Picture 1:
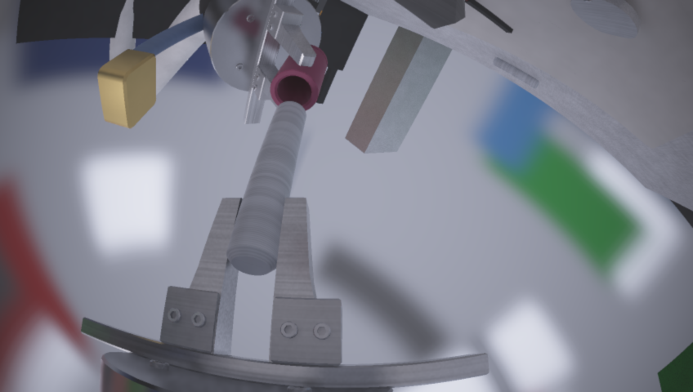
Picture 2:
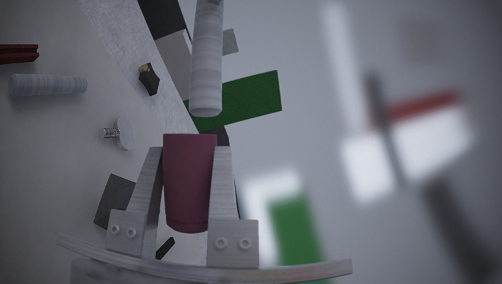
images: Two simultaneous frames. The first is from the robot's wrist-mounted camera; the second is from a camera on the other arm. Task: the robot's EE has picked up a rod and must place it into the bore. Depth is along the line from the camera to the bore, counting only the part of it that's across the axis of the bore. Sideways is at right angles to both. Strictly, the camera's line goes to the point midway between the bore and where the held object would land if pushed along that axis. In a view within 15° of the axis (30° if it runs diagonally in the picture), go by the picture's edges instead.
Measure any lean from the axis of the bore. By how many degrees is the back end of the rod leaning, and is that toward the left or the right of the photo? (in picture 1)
2°, toward the right.

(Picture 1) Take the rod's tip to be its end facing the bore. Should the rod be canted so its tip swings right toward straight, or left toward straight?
Right

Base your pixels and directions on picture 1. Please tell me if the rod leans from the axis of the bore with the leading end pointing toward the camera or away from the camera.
Away

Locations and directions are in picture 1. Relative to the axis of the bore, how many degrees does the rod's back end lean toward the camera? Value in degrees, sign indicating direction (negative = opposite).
3

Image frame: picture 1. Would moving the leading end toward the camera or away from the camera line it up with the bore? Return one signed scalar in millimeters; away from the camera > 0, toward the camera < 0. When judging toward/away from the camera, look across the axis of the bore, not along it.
-6.1

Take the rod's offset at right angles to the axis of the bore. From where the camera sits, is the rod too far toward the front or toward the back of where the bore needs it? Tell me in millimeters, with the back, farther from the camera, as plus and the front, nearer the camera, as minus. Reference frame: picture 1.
+6.1 mm

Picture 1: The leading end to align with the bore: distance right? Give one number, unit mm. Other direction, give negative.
-2.8

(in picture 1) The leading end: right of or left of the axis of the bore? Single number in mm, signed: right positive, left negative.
2.8
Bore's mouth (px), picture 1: (293, 92)
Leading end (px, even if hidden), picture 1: (291, 113)
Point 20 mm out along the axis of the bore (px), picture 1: (284, 113)
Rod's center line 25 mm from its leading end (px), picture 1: (281, 143)
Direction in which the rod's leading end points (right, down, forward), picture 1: [0.00, -0.73, 0.69]
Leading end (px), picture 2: (205, 115)
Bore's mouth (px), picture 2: (189, 134)
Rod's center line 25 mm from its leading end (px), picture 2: (206, 64)
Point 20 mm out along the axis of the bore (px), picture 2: (191, 90)
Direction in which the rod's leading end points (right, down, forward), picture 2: [0.02, 1.00, -0.03]
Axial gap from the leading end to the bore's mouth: 8.8 mm
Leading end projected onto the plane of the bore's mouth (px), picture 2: (204, 134)
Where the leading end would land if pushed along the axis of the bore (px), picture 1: (294, 104)
